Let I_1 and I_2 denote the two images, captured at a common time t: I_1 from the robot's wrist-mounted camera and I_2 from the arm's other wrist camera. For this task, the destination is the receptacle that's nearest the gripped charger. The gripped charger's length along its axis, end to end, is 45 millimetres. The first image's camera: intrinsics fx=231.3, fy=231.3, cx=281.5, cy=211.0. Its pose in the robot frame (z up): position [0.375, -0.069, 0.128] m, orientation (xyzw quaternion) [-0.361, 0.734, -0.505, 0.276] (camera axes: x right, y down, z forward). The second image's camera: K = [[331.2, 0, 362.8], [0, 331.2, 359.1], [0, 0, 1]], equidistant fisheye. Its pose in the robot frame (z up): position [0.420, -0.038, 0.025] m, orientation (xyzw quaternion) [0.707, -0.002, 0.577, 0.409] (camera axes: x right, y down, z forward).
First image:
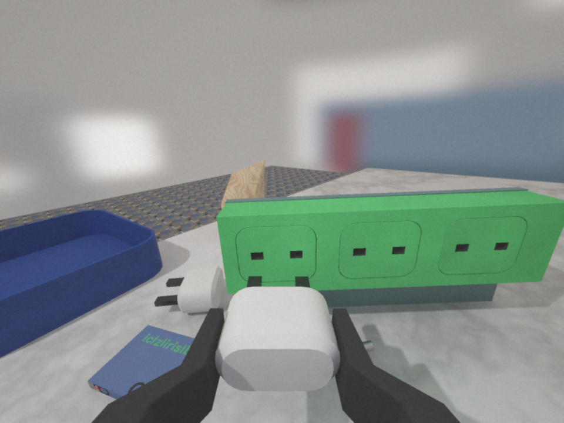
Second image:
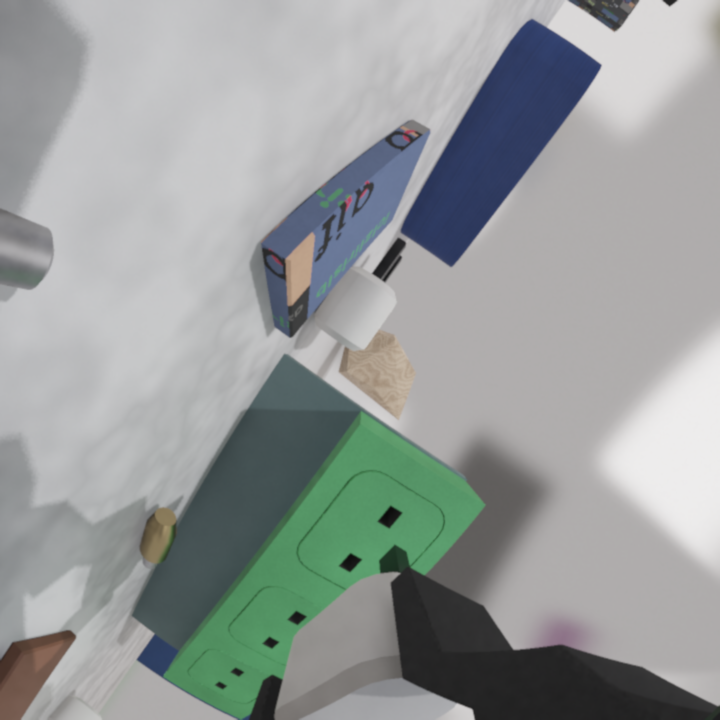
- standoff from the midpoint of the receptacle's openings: 20.9 mm
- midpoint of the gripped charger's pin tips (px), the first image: [278, 279]
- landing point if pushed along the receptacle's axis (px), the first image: [278, 256]
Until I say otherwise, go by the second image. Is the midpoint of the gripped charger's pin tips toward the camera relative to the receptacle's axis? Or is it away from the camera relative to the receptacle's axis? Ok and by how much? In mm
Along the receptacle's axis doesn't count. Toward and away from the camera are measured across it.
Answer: away, 0.4 mm
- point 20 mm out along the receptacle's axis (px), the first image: [276, 276]
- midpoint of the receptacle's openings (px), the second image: [369, 541]
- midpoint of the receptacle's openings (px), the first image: [276, 255]
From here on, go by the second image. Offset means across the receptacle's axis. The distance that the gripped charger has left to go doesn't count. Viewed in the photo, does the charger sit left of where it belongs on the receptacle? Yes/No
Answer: Yes
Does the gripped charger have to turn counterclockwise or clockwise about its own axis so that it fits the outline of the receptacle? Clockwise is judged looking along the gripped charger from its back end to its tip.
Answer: counterclockwise
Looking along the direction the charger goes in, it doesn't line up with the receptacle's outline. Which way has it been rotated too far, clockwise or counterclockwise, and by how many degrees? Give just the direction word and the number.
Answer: clockwise 3
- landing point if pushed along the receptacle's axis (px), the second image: [365, 542]
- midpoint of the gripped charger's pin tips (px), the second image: [366, 580]
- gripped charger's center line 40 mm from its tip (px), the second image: [367, 702]
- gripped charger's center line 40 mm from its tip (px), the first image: [277, 356]
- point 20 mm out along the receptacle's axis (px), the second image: [370, 577]
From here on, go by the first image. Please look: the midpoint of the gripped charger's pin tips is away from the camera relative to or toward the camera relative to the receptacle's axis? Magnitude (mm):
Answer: away, 0.8 mm
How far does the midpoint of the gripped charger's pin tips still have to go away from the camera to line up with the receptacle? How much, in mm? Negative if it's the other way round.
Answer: -0.8
